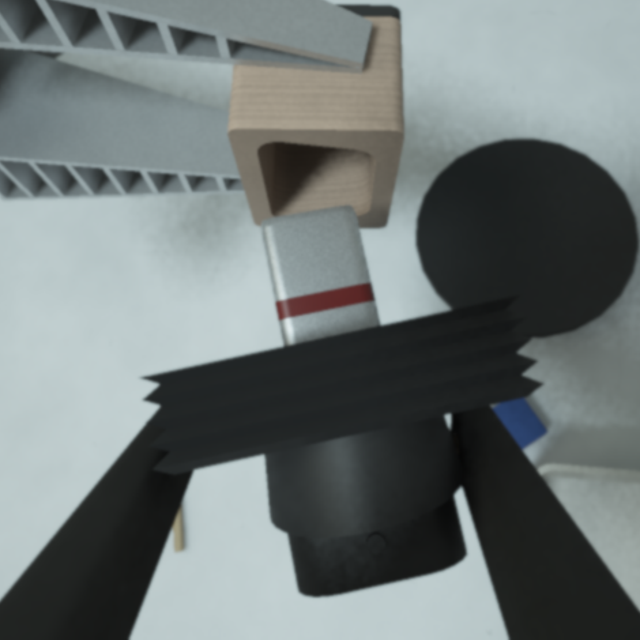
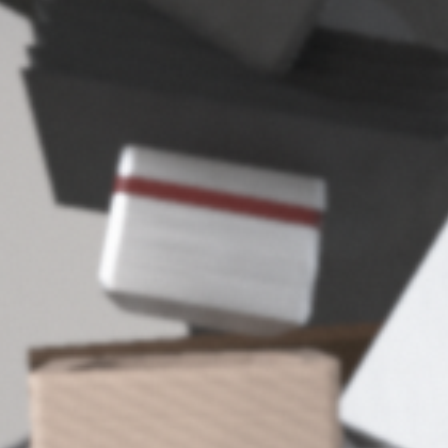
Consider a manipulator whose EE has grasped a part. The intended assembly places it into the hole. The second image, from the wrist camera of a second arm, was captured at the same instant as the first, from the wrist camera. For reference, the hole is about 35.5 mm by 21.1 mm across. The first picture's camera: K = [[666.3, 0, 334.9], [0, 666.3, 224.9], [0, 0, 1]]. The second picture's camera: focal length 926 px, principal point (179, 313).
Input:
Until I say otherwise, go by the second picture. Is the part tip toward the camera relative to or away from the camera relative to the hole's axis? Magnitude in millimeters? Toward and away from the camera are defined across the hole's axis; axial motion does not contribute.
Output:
toward, 1.4 mm
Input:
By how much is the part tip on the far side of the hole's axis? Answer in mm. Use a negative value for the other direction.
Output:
-1.4
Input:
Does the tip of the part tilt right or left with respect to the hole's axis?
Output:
left
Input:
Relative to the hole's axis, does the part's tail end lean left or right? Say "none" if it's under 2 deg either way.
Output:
right
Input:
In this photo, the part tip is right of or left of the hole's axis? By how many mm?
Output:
right, 2.7 mm
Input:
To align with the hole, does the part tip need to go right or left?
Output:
left
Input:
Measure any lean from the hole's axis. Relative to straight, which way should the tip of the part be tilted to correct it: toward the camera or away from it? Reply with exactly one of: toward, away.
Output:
away
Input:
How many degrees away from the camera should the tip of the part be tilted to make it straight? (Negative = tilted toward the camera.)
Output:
13°
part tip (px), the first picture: (310, 224)
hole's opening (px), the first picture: (318, 186)
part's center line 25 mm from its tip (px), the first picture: (337, 352)
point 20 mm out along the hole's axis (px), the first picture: (316, 285)
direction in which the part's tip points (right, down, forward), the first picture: [-0.21, -0.96, 0.17]
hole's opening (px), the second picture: (183, 361)
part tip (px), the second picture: (199, 315)
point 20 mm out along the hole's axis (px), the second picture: (178, 232)
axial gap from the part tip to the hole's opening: 7.0 mm
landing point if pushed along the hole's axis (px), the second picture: (200, 361)
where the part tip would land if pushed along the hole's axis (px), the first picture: (311, 192)
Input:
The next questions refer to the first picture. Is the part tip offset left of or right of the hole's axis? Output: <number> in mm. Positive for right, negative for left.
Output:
-1.3
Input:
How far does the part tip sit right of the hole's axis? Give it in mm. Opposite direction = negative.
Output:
-1.3
